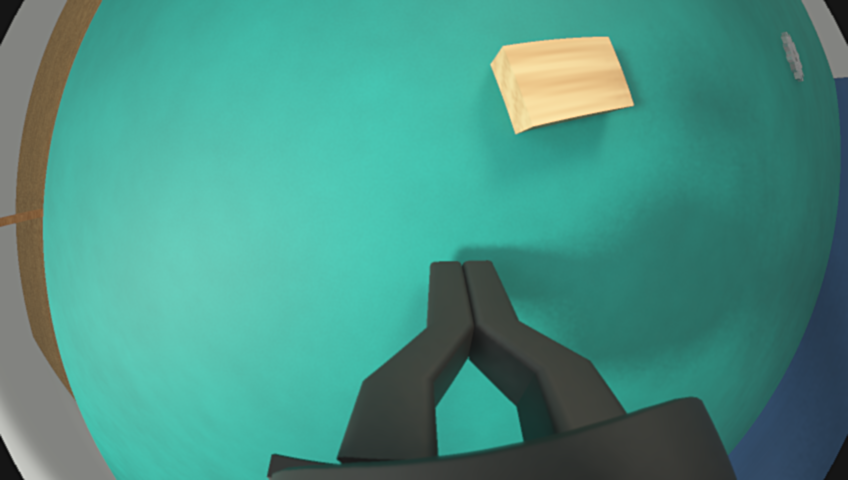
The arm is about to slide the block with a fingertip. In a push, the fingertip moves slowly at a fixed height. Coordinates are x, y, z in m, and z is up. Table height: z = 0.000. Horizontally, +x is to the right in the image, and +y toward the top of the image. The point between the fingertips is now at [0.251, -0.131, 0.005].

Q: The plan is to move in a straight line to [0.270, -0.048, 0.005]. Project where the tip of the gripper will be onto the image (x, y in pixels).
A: [514, 39]

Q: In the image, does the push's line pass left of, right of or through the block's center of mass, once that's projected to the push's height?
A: Left of it

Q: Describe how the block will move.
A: It slides, and turns clockwise by about 55° (seen from above).
